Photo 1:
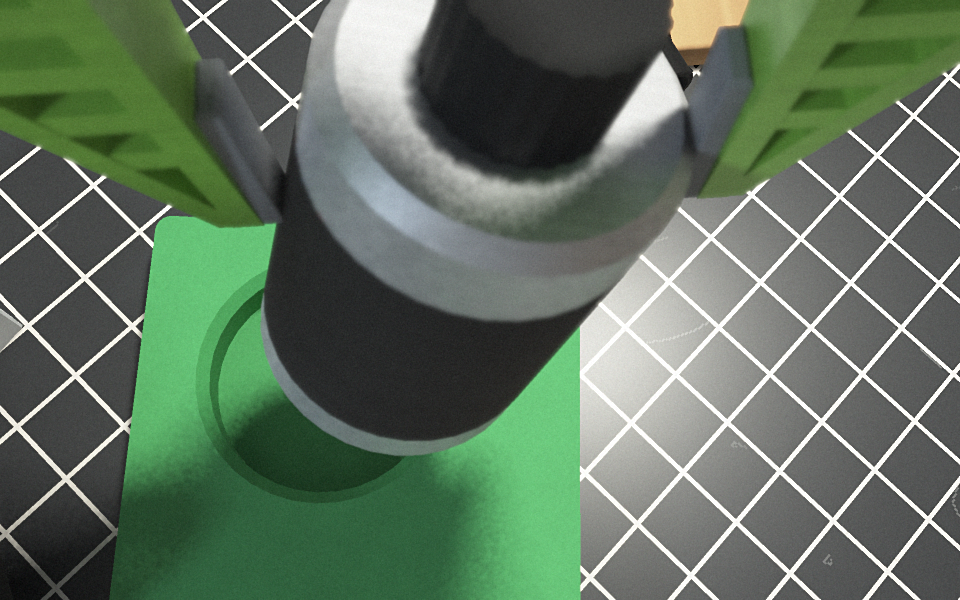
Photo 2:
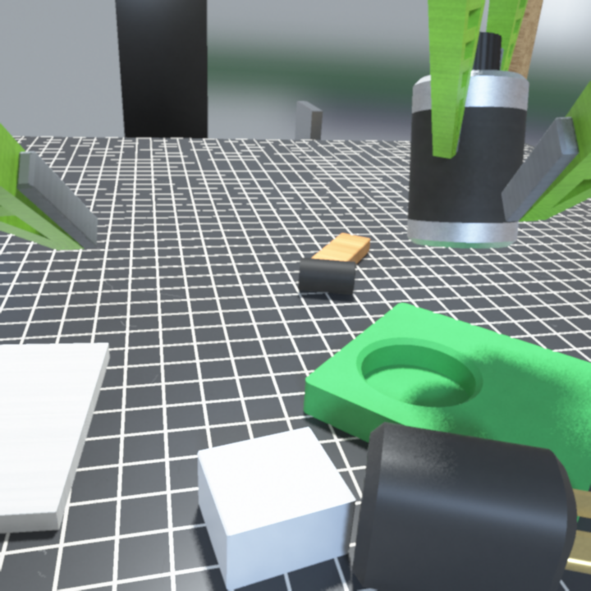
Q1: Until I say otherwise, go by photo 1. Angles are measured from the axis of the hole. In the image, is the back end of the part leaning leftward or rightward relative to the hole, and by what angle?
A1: Rightward, 11°

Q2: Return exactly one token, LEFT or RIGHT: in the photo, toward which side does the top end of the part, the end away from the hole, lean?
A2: RIGHT

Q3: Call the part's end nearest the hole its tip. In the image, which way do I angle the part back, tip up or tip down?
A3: Tip up

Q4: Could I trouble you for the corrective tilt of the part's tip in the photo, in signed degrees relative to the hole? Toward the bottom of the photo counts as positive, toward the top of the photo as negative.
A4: -10°

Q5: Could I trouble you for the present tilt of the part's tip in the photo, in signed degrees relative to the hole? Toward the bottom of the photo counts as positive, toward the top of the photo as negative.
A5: +10°

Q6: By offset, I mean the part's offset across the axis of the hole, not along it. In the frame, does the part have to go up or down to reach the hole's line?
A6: It has to go up in the frame.

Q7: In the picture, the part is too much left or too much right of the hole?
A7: Too much right
